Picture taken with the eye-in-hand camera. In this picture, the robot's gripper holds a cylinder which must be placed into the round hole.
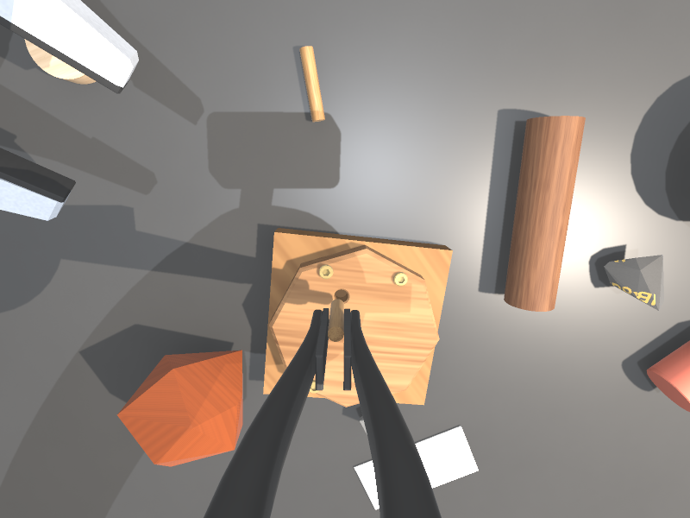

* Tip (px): (337, 305)
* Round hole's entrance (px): (341, 296)
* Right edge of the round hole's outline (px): (348, 296)
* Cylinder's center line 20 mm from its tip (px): (336, 322)
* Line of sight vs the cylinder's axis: 20°
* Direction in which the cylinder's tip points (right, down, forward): [-0.01, -0.22, 0.98]
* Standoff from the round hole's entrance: 6.4 mm
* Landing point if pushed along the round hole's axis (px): (337, 300)
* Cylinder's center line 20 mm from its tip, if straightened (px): (338, 323)
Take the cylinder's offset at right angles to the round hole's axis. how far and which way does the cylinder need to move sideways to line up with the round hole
1.9 mm right
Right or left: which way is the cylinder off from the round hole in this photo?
It's off to the left.
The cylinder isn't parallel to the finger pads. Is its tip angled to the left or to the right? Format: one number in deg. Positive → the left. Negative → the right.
0
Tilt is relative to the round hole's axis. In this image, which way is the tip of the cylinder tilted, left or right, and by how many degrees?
Right, 2 degrees
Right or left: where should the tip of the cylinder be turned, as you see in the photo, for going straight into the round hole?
left
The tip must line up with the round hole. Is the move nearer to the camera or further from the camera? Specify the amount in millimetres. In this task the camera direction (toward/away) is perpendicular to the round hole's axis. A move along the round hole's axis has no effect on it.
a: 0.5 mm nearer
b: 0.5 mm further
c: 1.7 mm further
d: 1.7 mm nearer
d
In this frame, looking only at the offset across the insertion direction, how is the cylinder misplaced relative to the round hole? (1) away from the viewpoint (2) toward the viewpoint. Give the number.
1
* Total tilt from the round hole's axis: 3°
